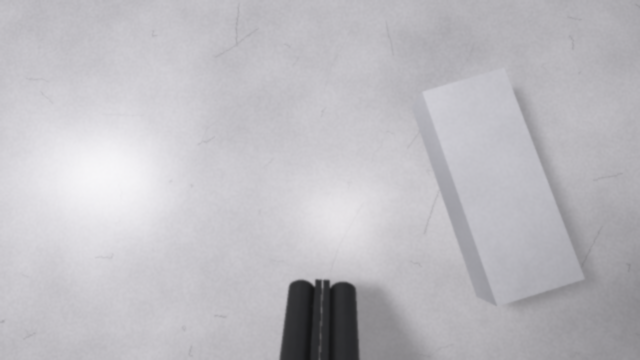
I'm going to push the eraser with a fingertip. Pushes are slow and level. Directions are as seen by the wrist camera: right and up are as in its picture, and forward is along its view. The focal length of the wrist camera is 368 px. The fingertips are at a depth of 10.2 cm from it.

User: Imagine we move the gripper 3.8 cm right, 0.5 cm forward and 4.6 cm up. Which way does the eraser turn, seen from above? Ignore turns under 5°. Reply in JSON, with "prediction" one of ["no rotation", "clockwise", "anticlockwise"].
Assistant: {"prediction": "clockwise"}

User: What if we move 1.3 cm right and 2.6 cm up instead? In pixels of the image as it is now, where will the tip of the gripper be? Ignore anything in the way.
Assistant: (368, 206)

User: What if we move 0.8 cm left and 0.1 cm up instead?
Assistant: (293, 298)
